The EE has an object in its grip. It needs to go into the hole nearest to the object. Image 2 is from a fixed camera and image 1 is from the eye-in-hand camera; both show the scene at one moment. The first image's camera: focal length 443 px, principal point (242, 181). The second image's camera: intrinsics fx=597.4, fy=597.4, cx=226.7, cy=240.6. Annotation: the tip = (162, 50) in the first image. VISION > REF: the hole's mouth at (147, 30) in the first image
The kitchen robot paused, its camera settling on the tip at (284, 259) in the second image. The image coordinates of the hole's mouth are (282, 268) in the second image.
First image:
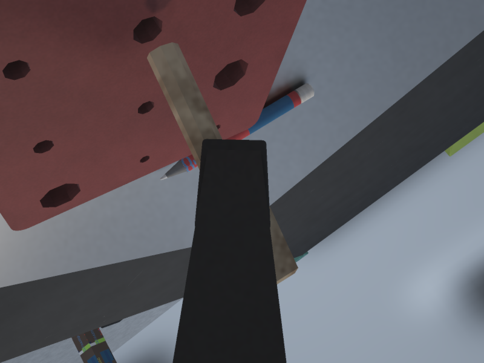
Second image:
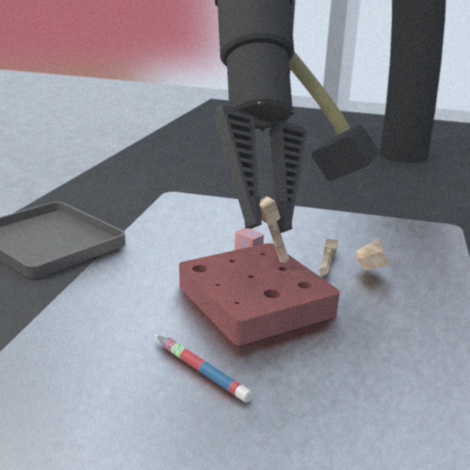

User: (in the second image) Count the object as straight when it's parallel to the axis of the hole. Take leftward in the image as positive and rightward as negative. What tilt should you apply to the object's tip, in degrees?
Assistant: 18°

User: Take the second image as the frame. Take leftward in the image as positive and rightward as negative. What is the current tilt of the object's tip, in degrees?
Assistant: -18°

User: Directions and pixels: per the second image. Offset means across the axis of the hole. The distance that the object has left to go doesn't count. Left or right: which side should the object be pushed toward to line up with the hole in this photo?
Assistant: left

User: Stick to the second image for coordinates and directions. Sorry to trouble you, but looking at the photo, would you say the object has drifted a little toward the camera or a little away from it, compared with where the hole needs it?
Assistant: away

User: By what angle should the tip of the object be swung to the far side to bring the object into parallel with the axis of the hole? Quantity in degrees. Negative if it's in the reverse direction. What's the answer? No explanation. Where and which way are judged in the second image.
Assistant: -13

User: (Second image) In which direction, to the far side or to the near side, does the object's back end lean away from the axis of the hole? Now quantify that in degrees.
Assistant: Near side, 13 degrees
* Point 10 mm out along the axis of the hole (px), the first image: (167, 58)
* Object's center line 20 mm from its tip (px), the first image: (197, 125)
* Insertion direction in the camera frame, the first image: [-0.54, -0.79, 0.29]
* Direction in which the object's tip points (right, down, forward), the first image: [-0.42, -0.91, -0.05]
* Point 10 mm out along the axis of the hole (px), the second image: (283, 258)
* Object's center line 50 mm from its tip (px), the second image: (269, 214)
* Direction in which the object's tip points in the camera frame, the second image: [0.30, 0.78, 0.55]
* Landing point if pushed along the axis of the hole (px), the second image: (283, 268)
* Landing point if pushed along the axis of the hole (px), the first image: (145, 27)
